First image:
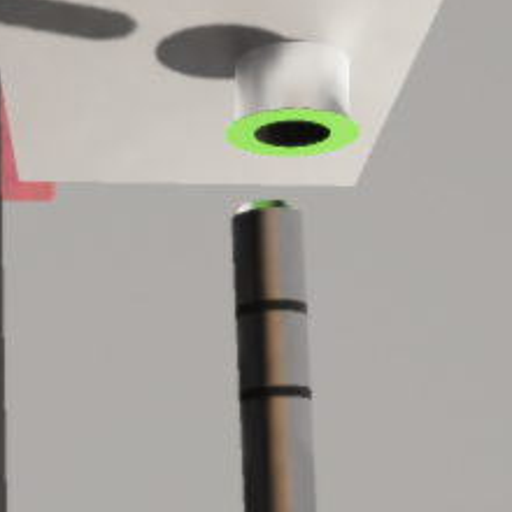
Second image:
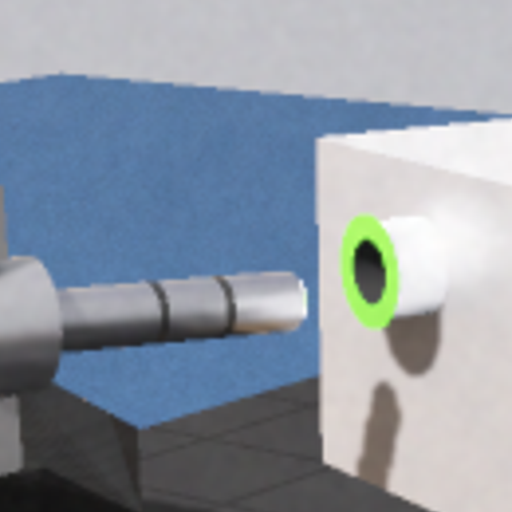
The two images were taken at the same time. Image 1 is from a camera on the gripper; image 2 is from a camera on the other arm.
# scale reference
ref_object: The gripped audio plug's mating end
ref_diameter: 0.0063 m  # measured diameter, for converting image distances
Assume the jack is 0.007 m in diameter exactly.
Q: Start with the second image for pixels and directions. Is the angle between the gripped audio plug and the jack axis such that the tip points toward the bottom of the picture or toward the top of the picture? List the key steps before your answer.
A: Tip at (296, 300)
30 mm back along its center line: (33, 323)
If it were straight, that would be at (30, 335)
The difference has a component of 10.9 px toward the top of the picture
At about 10.17 px/mm, that's 10.9 / 10.17 = 1.1 mm
Its tail end leans asin(1.1 / 30) = 2° that way, so its tip points toward the bottom of the picture
Answer: down

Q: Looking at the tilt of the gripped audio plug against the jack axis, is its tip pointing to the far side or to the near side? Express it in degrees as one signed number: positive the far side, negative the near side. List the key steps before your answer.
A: Tip at (296, 300)
30 mm back along its center line: (33, 323)
If it were straight, that would be at (30, 335)
The difference has a component of 3.9 px to the near side
At about 3.85 px/mm, that's 3.9 / 3.85 = 1.0 mm
Its tail end leans asin(1.0 / 30) = 2° that way, so its tip points to the far side
Answer: 2

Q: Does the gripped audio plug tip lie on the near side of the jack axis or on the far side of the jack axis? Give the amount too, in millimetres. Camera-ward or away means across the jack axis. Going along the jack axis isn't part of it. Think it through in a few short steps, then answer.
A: The second image: tip at (296, 300), jack at (369, 271)
The first image: tip at (266, 207), jack at (292, 133)
Let g be the gap along the axis, d the offset away from the second image's camera, and s the offset downward in the second image
s ≈ 2.0 mm
In the second image it looks 7.9 mm out along the axis: 0.87 g + 0.49 d = 7.9
In the first image it looks 6.2 mm out along the axis: 0.94 g - 0.34 d + 0.04 s = 6.2
Solving: g = 7.5 mm, d = 2.8 mm
Answer: far side, 2.8 mm
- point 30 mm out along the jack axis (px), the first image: (294, 461)
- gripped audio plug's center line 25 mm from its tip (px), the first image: (279, 487)
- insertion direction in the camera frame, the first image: [0.00, -1.00, 0.09]
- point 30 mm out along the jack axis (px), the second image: (108, 304)
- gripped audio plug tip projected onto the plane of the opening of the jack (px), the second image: (359, 292)
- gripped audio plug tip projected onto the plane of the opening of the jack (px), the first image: (266, 124)

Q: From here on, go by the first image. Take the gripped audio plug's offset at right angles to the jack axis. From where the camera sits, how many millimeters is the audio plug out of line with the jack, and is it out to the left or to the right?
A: 2.3 mm, to the left

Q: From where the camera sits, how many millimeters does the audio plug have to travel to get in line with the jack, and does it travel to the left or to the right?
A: 2.3 mm, to the right
